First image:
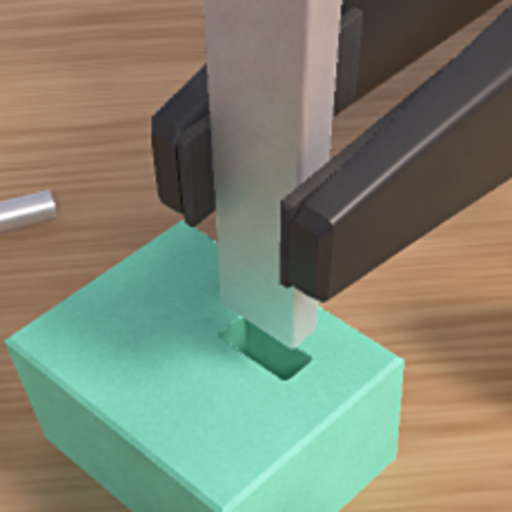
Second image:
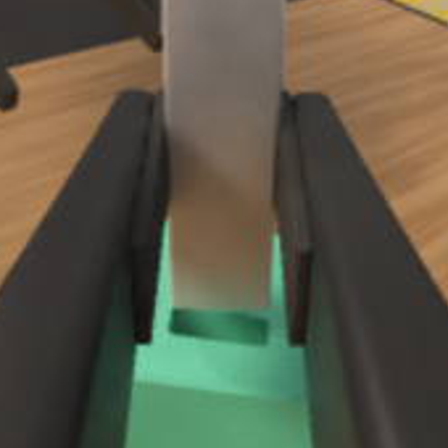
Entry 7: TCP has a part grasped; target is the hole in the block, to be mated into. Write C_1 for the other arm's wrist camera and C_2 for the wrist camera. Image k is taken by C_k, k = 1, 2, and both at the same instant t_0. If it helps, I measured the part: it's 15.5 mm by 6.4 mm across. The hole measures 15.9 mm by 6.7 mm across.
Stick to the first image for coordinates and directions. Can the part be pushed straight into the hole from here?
No. Swing the part's rear end 3.9° left and 4.7° farther from the camera, pivoting on its bottom. Turn it 4.2° clockwise, as seen from its rear end. Move the part 1 mm left. Then slide it straight in.
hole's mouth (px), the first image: (264, 346)
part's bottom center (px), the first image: (268, 313)
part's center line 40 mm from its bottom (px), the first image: (269, 89)
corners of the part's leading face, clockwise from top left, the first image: (218, 300), (244, 278), (318, 326), (293, 350)
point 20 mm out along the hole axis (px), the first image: (255, 250)
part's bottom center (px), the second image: (220, 295)
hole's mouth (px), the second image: (219, 325)
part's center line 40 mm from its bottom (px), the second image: (223, 60)
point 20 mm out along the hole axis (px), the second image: (234, 226)
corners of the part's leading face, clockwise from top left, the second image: (172, 282), (269, 283), (271, 309), (170, 308)
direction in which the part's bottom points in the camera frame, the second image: [-0.02, 0.86, 0.51]
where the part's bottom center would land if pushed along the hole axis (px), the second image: (215, 328)
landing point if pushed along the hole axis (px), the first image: (271, 344)
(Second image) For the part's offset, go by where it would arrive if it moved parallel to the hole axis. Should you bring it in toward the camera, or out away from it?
Out away from it
